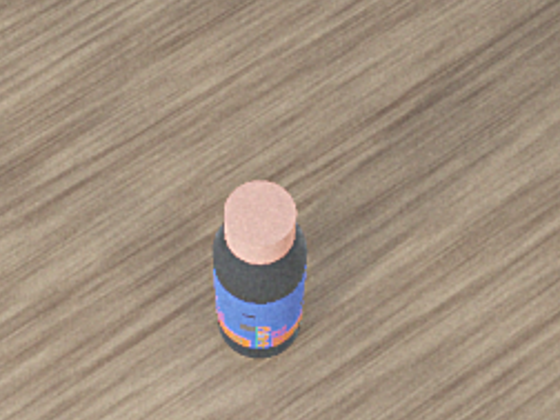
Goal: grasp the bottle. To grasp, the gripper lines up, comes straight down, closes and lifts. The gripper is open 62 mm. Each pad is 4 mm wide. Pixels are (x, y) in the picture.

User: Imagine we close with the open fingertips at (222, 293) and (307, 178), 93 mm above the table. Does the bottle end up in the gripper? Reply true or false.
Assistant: true
